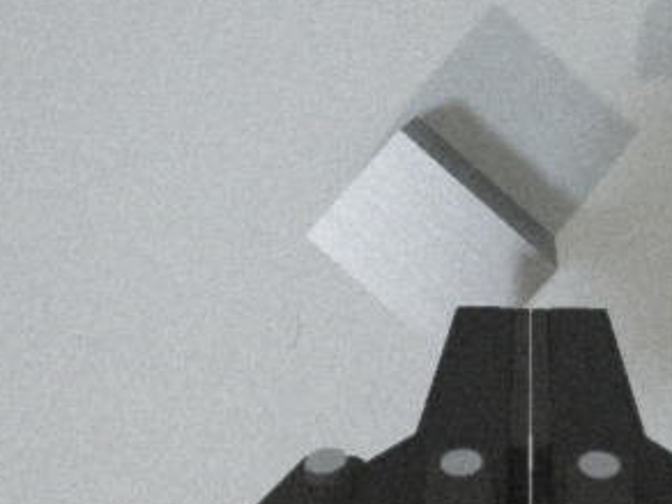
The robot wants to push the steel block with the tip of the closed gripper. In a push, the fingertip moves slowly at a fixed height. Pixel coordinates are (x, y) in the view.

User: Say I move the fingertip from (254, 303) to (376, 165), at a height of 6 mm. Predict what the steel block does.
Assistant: It slides, and turns clockwise by about 55° (seen from above).
